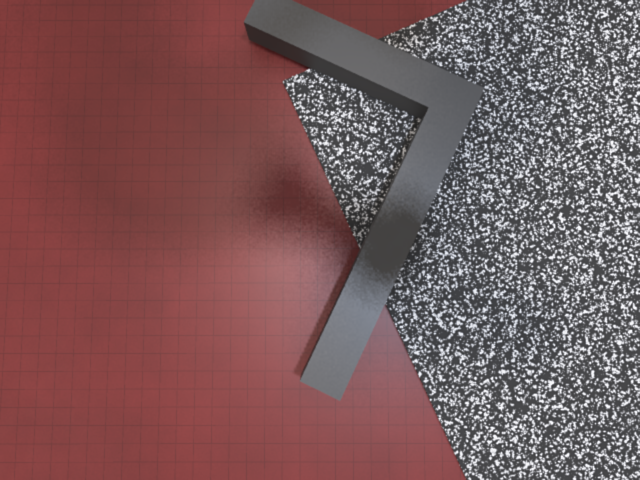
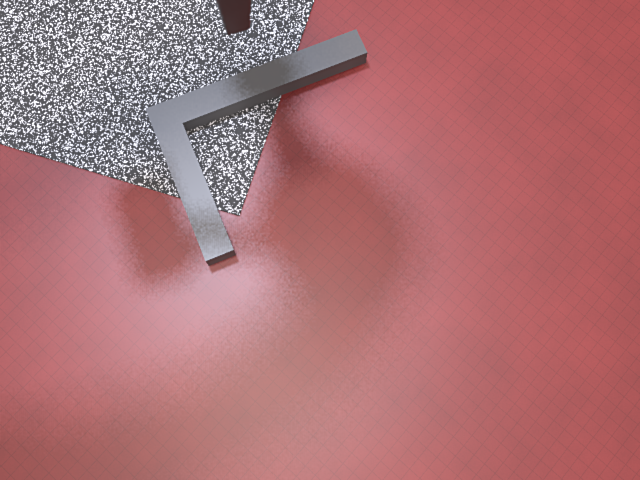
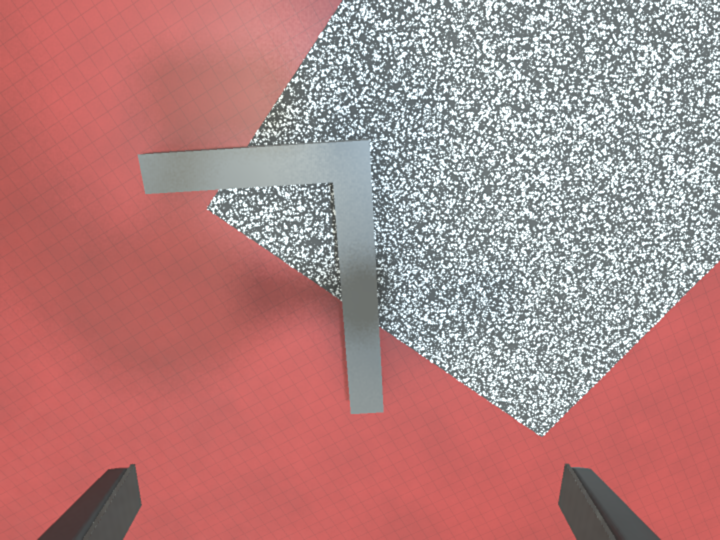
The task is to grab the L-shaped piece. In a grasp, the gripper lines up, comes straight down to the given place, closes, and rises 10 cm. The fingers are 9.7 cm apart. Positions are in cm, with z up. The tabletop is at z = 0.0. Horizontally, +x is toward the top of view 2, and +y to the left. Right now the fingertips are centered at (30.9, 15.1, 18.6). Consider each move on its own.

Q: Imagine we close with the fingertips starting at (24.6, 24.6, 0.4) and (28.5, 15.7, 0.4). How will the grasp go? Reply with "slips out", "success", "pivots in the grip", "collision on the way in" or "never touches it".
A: success

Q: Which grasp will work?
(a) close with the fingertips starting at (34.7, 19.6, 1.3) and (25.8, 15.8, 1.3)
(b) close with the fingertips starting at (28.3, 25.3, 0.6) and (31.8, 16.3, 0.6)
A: (a)

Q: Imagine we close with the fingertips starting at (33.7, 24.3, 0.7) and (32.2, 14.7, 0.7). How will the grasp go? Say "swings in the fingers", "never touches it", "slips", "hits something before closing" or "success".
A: hits something before closing

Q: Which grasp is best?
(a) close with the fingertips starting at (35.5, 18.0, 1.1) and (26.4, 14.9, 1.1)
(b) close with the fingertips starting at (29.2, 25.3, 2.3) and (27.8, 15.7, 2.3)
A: (a)

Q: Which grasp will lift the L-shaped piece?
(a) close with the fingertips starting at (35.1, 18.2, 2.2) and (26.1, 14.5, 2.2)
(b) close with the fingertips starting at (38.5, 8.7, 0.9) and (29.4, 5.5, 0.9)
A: (b)

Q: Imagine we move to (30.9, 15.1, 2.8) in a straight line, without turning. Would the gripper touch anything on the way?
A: No.

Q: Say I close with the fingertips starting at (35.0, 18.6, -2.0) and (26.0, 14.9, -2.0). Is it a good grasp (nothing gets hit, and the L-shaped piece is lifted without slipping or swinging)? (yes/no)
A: no
